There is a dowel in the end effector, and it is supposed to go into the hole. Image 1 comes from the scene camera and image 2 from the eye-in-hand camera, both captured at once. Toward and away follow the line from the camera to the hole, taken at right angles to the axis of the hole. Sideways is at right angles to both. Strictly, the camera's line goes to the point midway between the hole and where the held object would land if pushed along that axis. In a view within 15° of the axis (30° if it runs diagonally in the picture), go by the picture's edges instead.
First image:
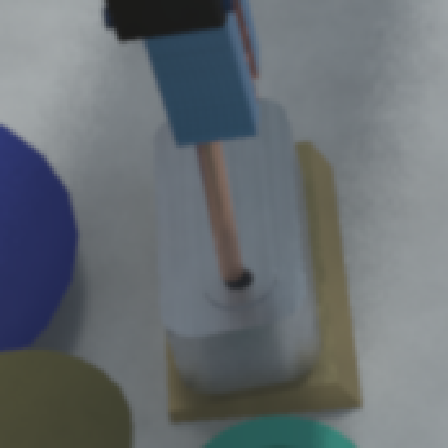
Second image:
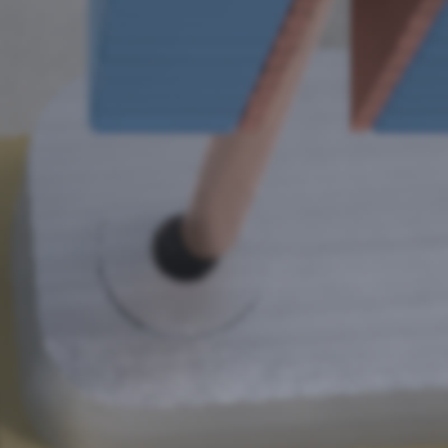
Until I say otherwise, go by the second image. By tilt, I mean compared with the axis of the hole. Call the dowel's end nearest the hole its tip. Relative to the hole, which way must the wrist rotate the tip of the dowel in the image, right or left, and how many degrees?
Left, 2 degrees
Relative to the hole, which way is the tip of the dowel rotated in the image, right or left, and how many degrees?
Right, 2 degrees
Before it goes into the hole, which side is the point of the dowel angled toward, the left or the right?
It's angled toward the right.
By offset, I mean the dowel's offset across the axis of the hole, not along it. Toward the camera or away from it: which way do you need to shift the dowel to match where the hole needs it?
Toward
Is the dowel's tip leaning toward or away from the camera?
It's leaning away from the camera.
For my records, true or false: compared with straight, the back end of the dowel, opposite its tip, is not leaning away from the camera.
True
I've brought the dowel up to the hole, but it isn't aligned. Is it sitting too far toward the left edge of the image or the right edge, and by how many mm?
The right edge, 1.4 mm
